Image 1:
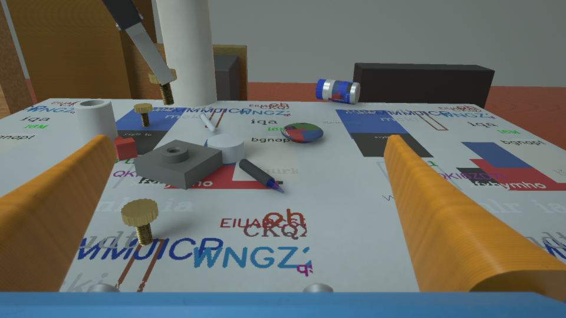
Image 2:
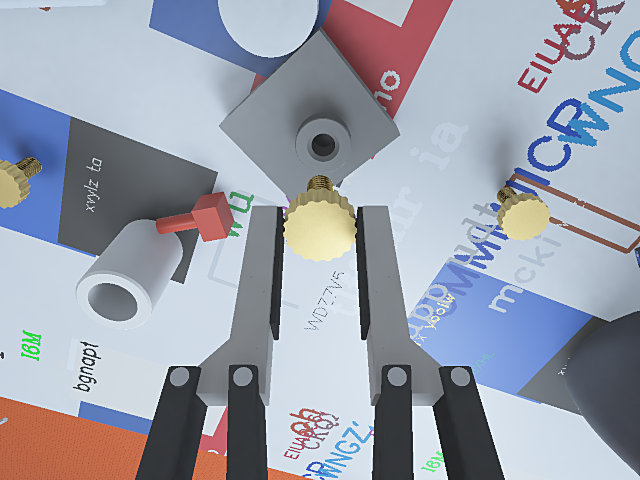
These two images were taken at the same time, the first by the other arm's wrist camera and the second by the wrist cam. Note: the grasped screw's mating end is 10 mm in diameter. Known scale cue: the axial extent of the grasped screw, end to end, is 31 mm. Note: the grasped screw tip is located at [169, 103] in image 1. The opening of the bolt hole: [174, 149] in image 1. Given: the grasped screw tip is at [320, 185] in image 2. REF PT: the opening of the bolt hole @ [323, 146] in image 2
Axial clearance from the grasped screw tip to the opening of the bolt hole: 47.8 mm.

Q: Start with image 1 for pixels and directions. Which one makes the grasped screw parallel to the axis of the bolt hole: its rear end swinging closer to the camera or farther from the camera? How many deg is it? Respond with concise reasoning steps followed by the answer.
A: If it were straight, the grasped screw would be seen about 75° from end-on
It's seen about 72° from end-on
Its rear end leans 75 - 72 = 3° closer to the camera, so its tip points farther from the camera
Final answer: 3 deg farther
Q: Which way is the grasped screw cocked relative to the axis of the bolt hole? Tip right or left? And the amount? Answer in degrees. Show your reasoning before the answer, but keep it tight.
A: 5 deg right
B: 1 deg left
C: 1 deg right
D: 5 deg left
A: Tip at [169, 103]
10 mm back along its center line: [166, 93]
If it were straight, that would be at [167, 93]
The difference has a component of 0.9 px left
At about 1.12 px/mm, that's 0.9 / 1.12 = 0.8 mm
Its rear end leans asin(0.8 / 10) = 5° that way, so its tip points right
Final answer: A
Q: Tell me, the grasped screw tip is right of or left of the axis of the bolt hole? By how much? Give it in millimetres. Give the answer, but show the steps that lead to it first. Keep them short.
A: Tip at [169, 103], bolt hole at [174, 149]
Gap along the axis ≈ 47.8 mm
Pushed straight in, it lands at [175, 149]
Its miss has a component of 0.8 px right
Scale that way ≈ 1.03 px/mm
Offset = 0.8 / 1.03 = 0.8 mm
Final answer: 0.8 mm right
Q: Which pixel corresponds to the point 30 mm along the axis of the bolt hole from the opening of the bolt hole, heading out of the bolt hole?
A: [170, 121]
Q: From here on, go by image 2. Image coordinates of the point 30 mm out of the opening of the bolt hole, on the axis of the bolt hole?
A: [321, 170]
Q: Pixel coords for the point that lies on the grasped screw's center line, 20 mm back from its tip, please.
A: [320, 214]
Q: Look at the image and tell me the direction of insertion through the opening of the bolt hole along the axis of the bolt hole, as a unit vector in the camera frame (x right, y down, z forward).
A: [0.03, -0.52, 0.86]
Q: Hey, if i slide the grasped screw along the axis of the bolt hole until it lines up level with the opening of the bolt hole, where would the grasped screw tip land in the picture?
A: [323, 144]
